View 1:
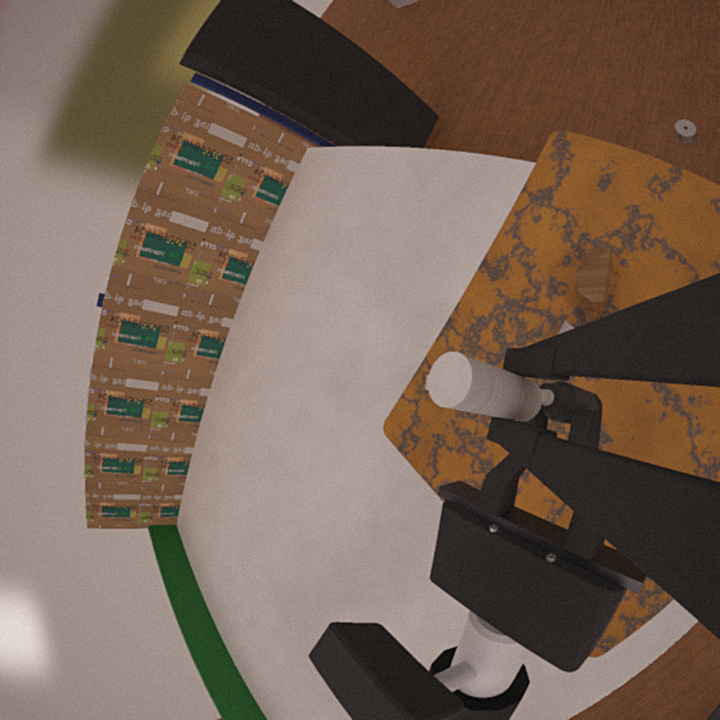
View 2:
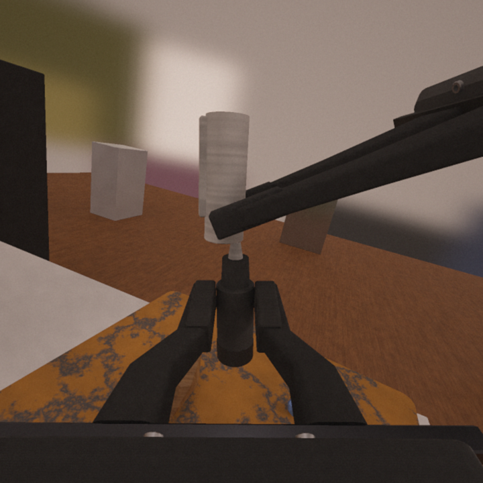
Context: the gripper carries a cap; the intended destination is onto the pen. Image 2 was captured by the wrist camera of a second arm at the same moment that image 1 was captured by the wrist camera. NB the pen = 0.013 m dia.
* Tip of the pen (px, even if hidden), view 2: (235, 239)
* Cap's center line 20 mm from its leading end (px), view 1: (498, 393)
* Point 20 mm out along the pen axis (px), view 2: (235, 192)
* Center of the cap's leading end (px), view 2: (223, 238)

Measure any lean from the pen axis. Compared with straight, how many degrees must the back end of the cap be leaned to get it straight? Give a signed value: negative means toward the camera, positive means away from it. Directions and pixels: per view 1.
+2°

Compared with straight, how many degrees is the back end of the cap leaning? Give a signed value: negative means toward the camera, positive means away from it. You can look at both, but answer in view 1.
-2°

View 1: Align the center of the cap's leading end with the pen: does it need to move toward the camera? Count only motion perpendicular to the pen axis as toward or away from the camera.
Yes

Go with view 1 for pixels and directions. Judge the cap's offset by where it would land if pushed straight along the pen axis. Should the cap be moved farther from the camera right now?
No
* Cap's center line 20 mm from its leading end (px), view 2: (225, 190)
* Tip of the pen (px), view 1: (537, 394)
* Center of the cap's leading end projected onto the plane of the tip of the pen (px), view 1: (525, 400)
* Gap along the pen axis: 1 mm
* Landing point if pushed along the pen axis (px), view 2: (223, 241)
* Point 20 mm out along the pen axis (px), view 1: (511, 387)

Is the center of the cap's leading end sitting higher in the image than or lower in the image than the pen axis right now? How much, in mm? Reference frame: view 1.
Lower, 3 mm

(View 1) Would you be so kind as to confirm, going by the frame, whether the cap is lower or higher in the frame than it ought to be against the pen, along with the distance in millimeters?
Lower, 3 mm
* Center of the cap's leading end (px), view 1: (524, 400)
